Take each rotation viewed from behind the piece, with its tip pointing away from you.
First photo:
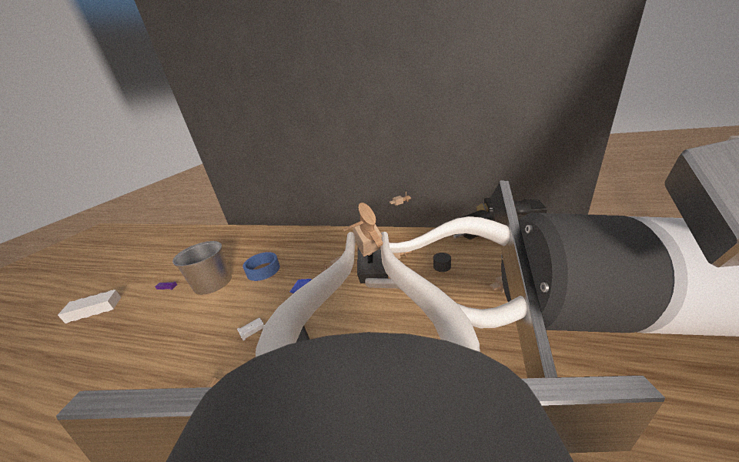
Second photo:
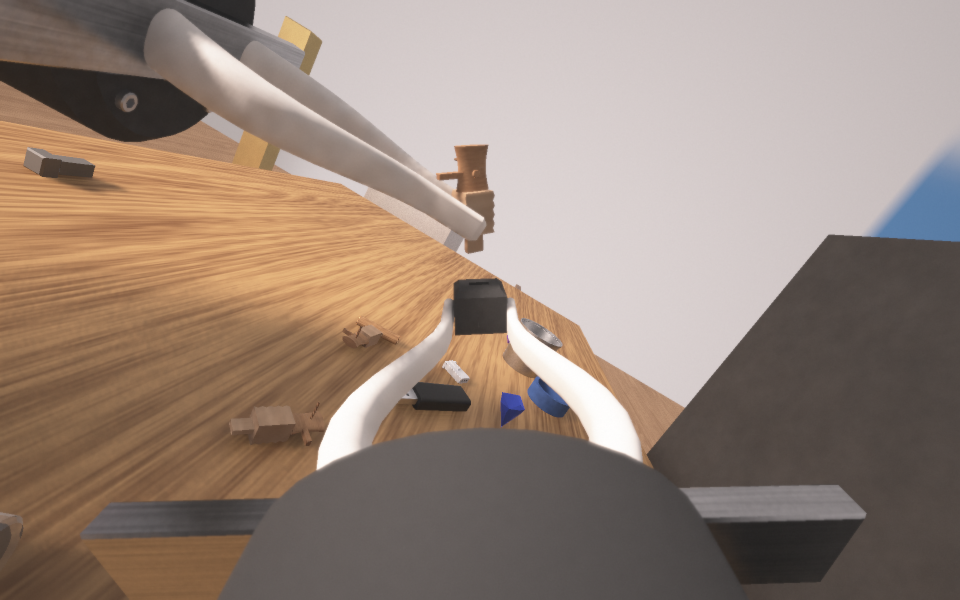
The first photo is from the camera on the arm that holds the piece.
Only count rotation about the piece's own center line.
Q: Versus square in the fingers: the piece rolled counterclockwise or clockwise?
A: counterclockwise
